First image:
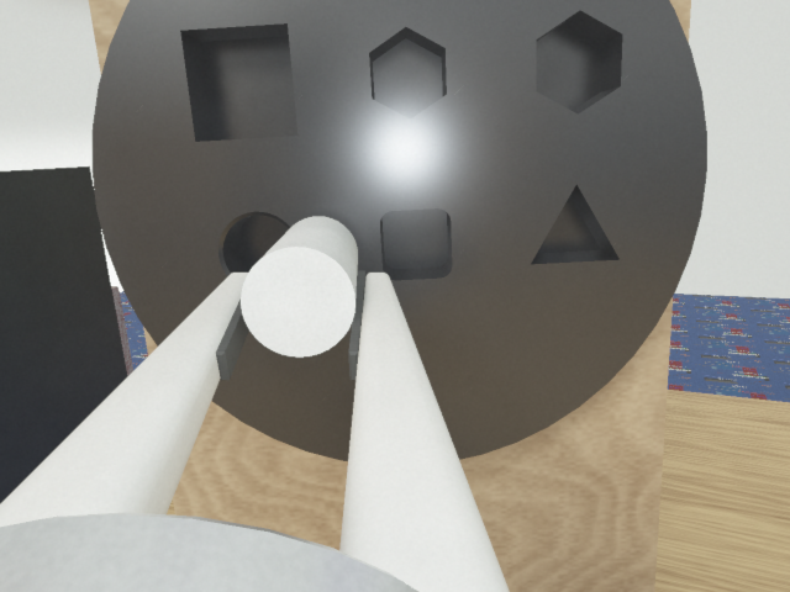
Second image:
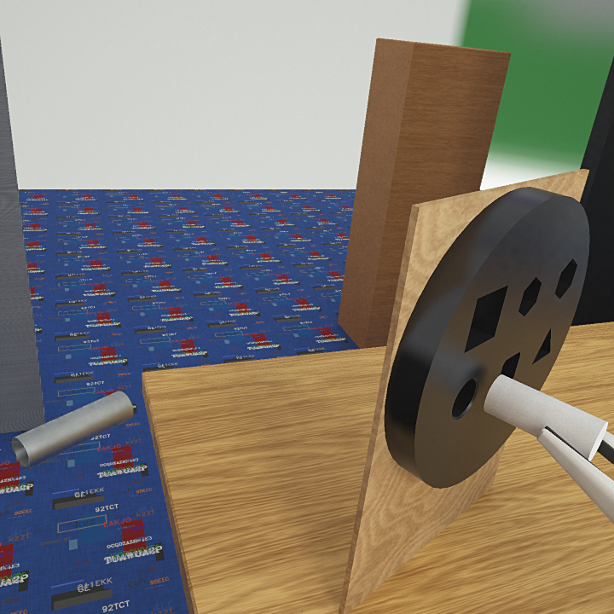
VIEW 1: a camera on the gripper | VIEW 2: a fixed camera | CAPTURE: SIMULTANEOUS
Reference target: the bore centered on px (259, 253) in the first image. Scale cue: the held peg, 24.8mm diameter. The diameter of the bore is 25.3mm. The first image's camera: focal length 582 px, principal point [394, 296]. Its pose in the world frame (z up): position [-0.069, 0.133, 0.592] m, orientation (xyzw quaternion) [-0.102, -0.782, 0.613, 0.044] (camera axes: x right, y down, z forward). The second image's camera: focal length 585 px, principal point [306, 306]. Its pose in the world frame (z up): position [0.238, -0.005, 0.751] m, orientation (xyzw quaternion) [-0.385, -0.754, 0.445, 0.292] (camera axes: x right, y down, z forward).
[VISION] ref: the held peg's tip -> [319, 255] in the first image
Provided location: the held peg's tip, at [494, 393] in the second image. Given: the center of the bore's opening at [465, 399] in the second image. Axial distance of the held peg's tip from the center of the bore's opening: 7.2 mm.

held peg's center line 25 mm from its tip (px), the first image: [312, 270]
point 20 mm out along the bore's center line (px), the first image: [243, 265]
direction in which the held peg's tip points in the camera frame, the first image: [-0.05, -0.24, 0.97]
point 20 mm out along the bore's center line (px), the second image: [495, 415]
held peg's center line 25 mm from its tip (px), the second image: [533, 412]
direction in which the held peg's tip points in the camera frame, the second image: [-0.74, -0.35, 0.57]
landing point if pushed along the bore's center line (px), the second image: [483, 387]
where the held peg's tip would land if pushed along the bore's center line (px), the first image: [322, 251]
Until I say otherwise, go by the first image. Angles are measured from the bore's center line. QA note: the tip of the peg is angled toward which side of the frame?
Left
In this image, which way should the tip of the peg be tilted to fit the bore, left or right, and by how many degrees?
Right, 4 degrees
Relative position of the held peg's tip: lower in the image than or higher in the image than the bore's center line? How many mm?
0.8 mm higher
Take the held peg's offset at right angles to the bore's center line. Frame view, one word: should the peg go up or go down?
down
